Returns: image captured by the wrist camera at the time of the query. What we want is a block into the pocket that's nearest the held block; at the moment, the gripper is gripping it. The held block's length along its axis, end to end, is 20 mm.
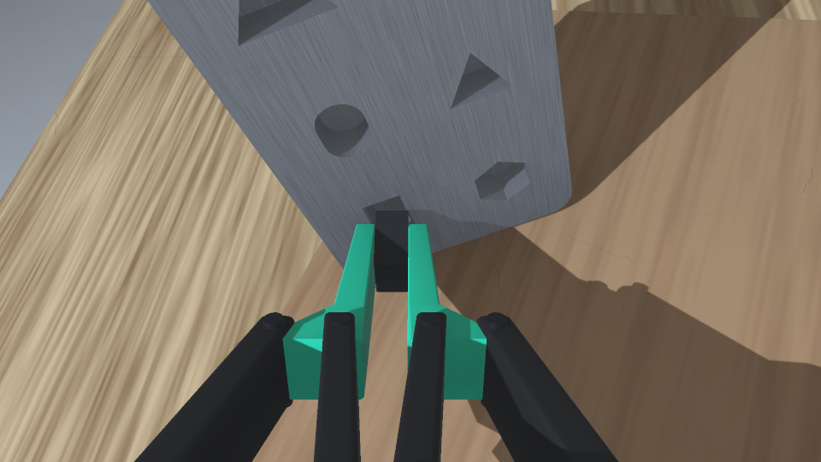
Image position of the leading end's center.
(392, 225)

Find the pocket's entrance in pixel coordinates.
(391, 219)

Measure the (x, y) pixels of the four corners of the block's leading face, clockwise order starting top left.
(378, 210), (406, 210), (406, 239), (380, 239)

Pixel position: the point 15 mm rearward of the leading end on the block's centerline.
(391, 264)

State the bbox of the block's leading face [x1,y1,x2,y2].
[378, 210, 406, 239]

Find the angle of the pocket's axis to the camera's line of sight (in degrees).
51

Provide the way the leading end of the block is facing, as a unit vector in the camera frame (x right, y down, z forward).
[0.00, -0.81, 0.58]

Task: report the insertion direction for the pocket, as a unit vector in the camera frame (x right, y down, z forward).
[-0.19, -0.77, 0.61]

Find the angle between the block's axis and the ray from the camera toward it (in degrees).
54

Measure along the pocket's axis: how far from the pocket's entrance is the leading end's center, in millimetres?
1.4 mm

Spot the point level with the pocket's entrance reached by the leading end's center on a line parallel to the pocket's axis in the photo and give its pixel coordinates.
(392, 221)

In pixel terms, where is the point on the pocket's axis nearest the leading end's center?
(392, 223)

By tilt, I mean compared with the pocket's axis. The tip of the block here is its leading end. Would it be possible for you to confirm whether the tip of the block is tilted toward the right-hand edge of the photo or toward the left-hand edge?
It is tilted toward the right-hand edge.

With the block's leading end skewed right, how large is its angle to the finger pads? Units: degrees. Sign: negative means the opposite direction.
0

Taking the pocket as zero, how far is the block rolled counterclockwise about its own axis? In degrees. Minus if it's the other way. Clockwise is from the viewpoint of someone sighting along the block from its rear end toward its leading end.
-16

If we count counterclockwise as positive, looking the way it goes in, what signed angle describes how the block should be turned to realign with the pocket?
16°

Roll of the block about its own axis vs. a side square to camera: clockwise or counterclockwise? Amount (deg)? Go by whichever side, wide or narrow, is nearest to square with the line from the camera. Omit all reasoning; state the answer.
2° counterclockwise

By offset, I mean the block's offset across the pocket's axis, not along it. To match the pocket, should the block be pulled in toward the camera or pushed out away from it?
Pulled in

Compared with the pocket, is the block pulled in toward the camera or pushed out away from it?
Pushed out

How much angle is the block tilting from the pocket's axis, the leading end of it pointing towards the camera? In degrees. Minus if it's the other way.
2
